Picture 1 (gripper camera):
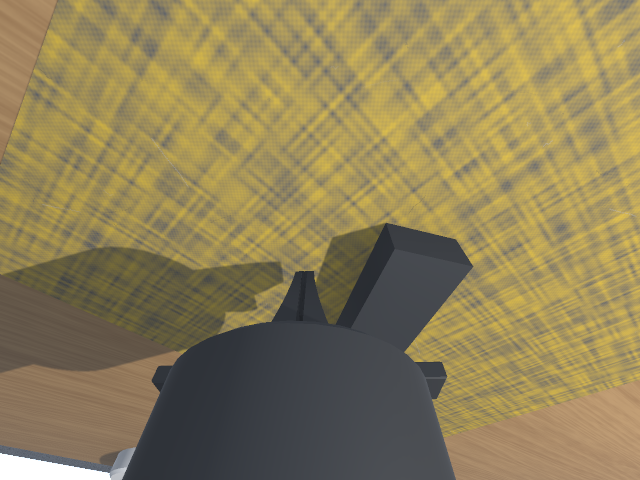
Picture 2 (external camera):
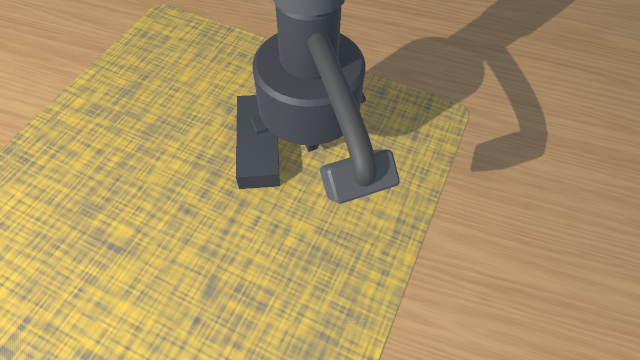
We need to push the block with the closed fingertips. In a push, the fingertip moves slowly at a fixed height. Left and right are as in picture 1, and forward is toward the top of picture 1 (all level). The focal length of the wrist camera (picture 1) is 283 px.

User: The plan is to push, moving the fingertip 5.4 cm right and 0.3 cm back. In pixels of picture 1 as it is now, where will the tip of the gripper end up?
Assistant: (413, 285)

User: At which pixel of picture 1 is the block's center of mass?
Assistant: (386, 309)

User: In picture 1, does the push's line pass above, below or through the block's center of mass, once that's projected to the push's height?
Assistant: Above it

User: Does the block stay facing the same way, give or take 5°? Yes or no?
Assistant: No

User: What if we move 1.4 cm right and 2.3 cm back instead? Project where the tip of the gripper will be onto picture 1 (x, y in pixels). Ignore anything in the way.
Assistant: (332, 311)

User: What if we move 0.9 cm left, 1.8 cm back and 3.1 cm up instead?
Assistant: (284, 360)

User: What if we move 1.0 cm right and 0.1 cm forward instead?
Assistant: (326, 280)
